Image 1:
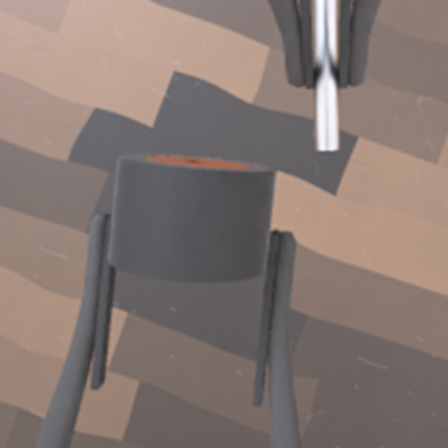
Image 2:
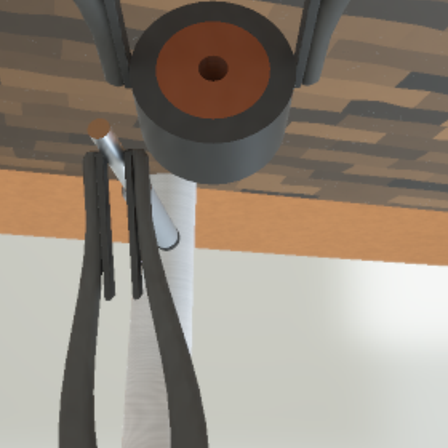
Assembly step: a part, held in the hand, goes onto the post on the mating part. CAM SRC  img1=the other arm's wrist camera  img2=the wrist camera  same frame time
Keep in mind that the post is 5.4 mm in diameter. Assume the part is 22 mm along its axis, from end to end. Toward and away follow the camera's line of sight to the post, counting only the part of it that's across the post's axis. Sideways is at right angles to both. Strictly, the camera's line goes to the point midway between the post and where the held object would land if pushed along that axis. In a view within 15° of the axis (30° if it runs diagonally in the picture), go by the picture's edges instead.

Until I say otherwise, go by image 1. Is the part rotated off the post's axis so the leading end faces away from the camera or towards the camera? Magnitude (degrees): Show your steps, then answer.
Leading end at [199, 162]
20 mm back along its center line: [190, 254]
If it were straight, that would be at [200, 254]
The difference has a component of 0.4 px away from the camera
At about 1.03 px/mm, that's 0.4 / 1.03 = 0.4 mm
Its back end leans asin(0.4 / 20) = 1° that way, so its leading end points towards the camera
Answer: 1° towards
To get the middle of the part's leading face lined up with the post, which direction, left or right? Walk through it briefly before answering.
Leading end at [199, 162], post at [327, 149]
Gap along the axis ≈ 2.3 mm
Pushed straight on, it lands at [199, 151]
Its miss has a component of 127.9 px left
Scale that way ≈ 4.65 px/mm
Offset = 127.9 / 4.65 = 27.5 mm
Answer: Right
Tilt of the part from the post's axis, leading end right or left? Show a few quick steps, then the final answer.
Leading end at [199, 162]
20 mm back along its center line: [190, 254]
If it were straight, that would be at [200, 254]
The difference has a component of 10.9 px left
At about 4.71 px/mm, that's 10.9 / 4.71 = 2.3 mm
Its back end leans asin(2.3 / 20) = 7° that way, so its leading end points right
Answer: Right
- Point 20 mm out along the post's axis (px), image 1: [328, 241]
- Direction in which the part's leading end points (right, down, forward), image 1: [0.10, -0.99, -0.02]
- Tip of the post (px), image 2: [98, 128]
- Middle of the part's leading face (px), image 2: [213, 118]
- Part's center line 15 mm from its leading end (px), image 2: [213, 85]
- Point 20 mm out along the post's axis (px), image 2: [72, 86]
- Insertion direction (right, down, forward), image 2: [0.08, 0.44, 0.89]
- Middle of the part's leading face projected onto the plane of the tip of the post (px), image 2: [214, 122]
